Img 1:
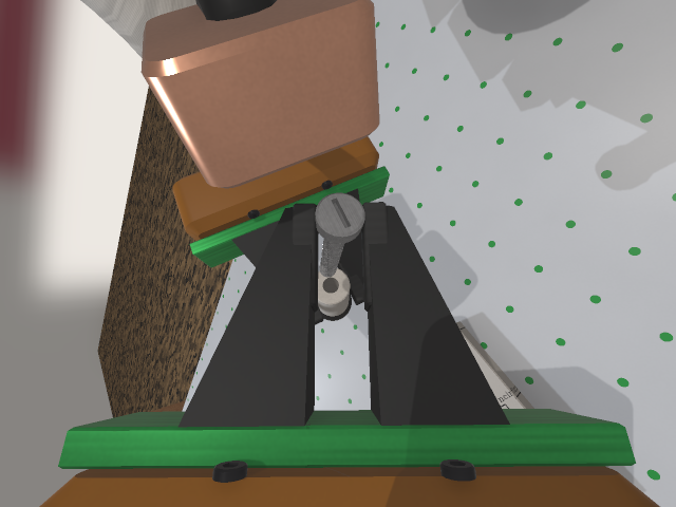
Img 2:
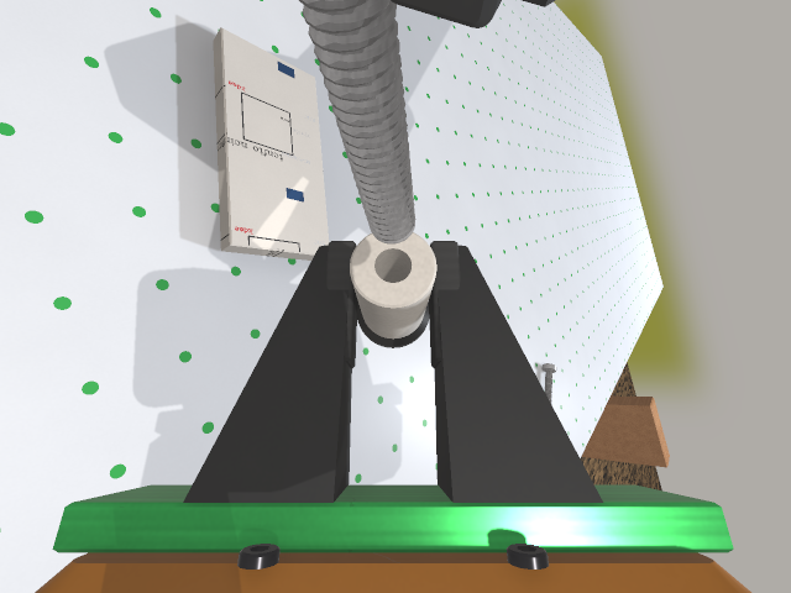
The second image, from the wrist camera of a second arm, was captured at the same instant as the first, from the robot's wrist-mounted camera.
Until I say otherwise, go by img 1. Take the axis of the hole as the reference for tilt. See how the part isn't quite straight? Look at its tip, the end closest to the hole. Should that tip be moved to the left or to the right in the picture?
Right
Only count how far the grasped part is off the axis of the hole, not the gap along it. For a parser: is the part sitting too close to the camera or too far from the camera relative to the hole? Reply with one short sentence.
It is too far from the camera.
